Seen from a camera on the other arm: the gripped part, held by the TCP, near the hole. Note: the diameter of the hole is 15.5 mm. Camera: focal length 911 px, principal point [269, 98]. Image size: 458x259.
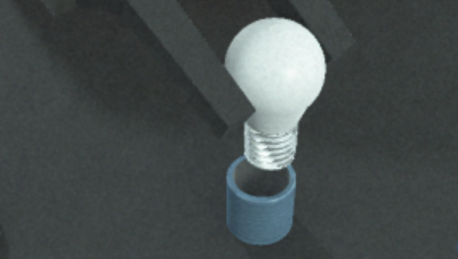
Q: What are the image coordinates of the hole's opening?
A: [261, 175]
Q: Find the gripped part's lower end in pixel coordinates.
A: [269, 153]
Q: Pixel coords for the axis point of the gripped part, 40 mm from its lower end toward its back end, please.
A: [276, 35]
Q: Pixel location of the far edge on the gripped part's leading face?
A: [270, 135]
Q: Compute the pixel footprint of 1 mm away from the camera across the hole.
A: 2.7
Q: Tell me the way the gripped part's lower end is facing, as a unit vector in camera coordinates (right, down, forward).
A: [-0.04, 0.74, 0.67]
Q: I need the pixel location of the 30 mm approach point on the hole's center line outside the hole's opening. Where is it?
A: [265, 93]
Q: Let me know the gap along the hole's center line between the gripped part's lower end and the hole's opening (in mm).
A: 6 mm
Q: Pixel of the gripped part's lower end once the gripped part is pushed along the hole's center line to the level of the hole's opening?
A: [268, 169]
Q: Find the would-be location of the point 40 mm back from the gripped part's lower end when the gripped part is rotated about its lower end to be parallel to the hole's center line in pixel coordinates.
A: [276, 35]
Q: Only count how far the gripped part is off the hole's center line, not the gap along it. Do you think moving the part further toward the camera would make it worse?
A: No
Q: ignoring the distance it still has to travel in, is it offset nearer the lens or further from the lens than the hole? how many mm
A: further from the lens, 3 mm
